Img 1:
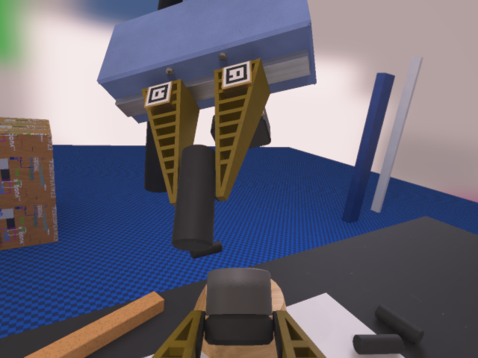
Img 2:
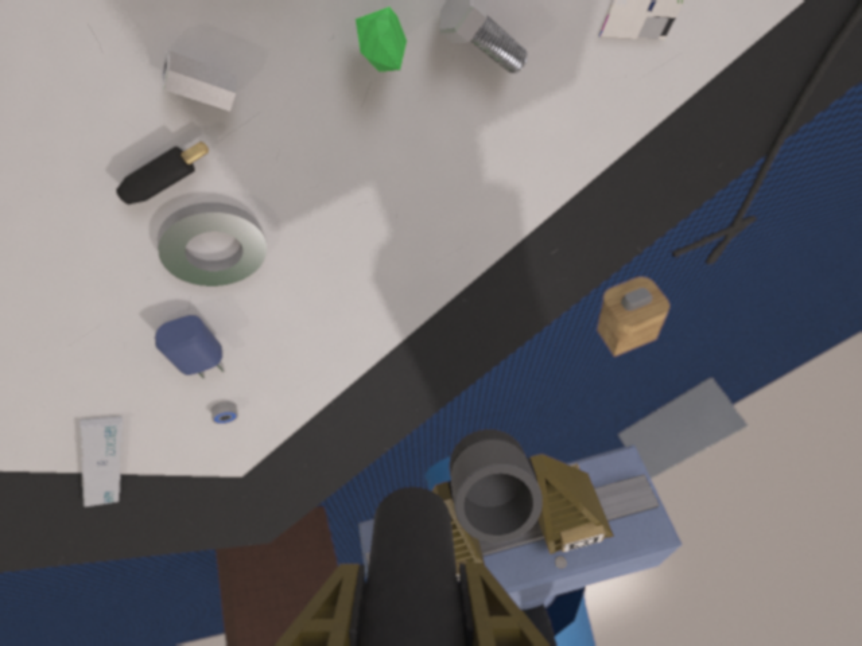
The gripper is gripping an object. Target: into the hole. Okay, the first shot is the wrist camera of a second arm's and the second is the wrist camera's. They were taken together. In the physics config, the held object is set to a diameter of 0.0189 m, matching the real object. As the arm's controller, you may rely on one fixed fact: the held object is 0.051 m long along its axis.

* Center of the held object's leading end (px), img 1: (192, 247)
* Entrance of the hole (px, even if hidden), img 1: (239, 273)
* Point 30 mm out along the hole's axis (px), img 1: (239, 202)
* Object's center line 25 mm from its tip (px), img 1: (196, 196)
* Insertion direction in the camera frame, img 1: [0.00, 0.88, -0.47]
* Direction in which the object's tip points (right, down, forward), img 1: [0.00, 0.88, -0.47]
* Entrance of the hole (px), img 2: (498, 504)
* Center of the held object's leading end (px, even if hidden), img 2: (412, 518)
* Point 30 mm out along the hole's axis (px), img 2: (520, 583)
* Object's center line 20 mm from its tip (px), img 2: (412, 575)
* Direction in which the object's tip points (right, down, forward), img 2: [-0.03, -0.23, 0.97]
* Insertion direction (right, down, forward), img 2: [-0.03, -0.23, 0.97]
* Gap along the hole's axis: 13.5 mm
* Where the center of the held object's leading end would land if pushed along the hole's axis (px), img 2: (412, 488)
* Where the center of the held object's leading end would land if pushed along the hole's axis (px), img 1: (189, 278)
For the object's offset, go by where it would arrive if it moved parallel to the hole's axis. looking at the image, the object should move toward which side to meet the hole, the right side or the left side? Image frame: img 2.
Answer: the right side
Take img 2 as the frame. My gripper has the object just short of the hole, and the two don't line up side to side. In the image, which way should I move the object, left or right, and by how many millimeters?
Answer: Right, 22.9 mm
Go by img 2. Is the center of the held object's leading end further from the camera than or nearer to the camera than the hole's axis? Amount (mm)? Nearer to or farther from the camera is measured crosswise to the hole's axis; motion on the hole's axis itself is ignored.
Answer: 8.8 mm nearer
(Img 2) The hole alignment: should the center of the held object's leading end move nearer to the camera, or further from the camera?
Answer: Further
